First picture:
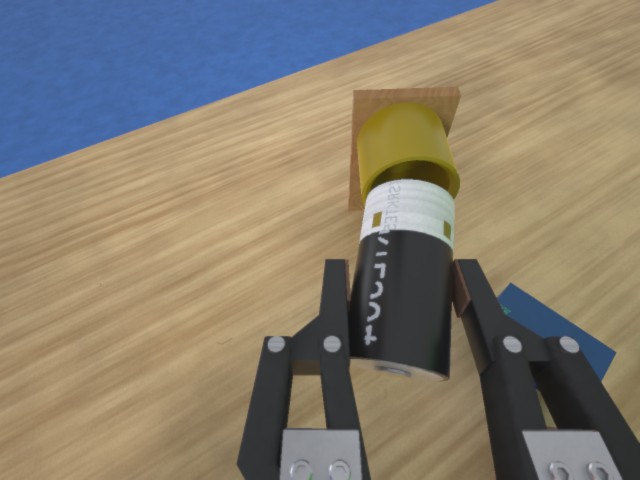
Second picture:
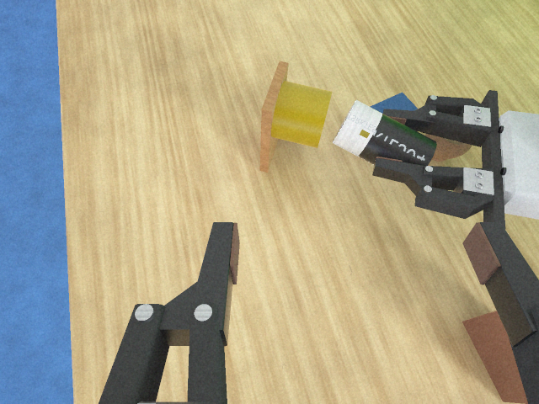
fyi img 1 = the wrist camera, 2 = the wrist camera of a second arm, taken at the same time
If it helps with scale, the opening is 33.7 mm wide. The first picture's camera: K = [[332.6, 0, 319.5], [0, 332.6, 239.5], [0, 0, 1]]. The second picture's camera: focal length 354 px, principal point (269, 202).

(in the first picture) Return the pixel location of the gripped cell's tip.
(408, 205)
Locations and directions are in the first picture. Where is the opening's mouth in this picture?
(409, 193)
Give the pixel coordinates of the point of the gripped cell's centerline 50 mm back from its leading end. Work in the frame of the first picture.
(396, 334)
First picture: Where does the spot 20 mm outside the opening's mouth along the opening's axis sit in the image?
(417, 231)
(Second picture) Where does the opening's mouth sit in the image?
(324, 120)
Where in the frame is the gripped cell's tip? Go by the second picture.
(343, 121)
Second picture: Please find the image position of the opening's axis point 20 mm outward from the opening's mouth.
(351, 126)
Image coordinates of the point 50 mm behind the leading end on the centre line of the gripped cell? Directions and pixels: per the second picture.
(407, 155)
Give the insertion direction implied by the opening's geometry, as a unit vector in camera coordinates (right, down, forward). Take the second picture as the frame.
[-0.96, -0.25, 0.08]
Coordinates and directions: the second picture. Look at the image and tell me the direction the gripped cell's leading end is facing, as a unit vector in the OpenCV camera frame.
[-0.88, -0.48, 0.04]
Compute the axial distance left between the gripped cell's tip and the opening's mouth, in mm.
12.8 mm
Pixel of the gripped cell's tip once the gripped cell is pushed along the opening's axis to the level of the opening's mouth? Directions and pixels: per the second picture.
(325, 117)
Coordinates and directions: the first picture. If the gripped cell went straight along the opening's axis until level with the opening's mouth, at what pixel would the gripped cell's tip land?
(404, 181)
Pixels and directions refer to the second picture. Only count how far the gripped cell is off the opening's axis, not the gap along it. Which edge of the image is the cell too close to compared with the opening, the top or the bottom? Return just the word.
top
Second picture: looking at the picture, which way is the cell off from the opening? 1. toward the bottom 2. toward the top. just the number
2
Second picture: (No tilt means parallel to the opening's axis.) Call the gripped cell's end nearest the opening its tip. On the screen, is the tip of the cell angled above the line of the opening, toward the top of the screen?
Yes
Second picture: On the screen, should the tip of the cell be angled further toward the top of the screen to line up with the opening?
No
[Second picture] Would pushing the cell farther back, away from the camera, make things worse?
No
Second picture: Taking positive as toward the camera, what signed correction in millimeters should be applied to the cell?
-7.9 mm
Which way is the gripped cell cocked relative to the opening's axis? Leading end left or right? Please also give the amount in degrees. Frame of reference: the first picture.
Right, 13°
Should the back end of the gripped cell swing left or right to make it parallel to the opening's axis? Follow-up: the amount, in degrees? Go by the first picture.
Right, 13°
